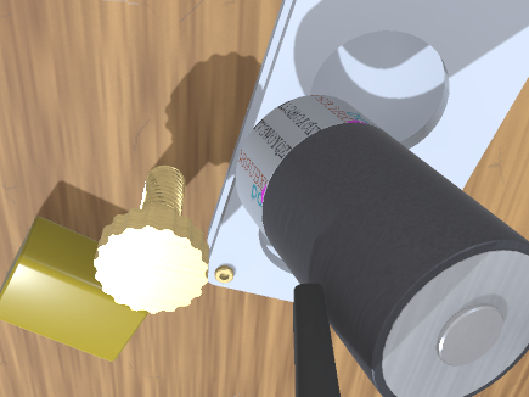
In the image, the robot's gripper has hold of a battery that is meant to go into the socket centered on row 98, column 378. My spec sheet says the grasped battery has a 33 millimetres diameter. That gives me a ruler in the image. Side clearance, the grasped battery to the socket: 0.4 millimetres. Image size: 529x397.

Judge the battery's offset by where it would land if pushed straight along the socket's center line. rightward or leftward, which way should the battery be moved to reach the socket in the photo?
rightward
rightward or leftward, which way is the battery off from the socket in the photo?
leftward
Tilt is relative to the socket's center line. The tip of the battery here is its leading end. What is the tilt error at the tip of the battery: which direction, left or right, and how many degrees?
Left, 21°
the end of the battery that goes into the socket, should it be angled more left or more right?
right
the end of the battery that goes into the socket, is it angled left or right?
left
